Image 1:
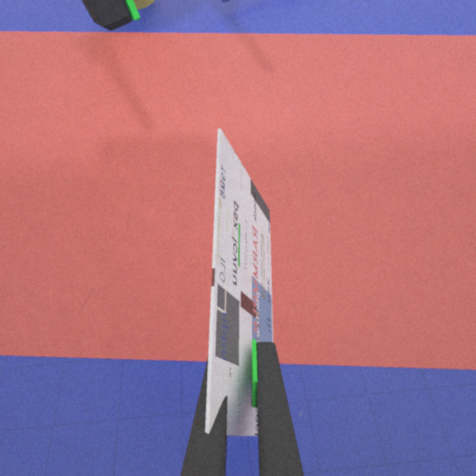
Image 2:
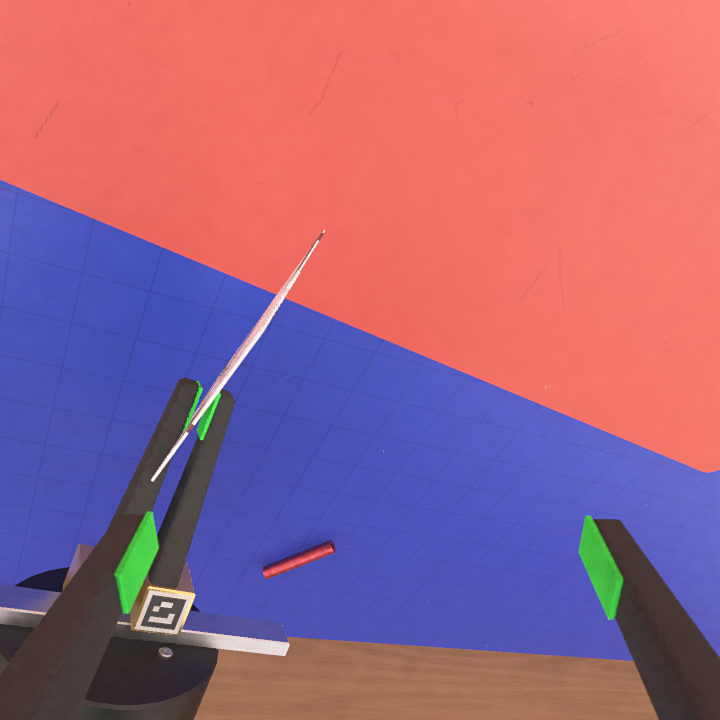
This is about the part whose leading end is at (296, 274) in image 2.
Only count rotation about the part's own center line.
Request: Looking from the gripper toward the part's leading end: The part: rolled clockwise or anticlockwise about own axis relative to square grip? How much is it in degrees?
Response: Anticlockwise, 20 degrees
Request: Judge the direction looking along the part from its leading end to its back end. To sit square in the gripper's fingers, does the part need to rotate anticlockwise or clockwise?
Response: Anticlockwise
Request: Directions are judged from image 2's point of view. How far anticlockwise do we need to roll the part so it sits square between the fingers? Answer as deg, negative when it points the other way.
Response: +20
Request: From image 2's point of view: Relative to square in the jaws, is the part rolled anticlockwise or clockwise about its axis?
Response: Clockwise
